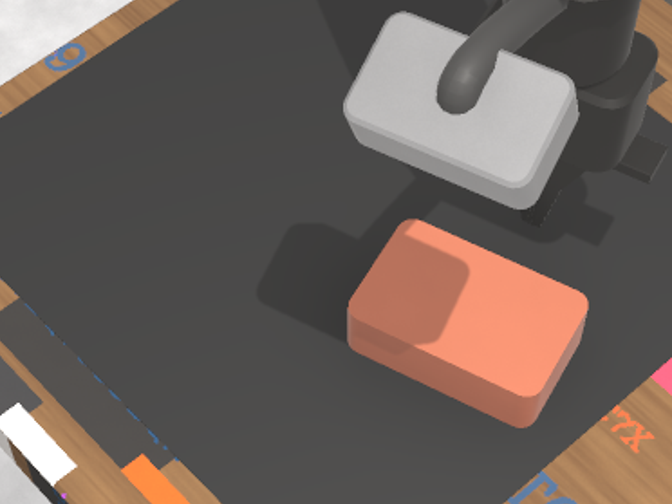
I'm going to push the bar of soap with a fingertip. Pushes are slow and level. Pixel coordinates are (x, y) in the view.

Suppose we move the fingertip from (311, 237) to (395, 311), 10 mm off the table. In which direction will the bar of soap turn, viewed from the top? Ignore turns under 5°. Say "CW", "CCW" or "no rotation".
CCW
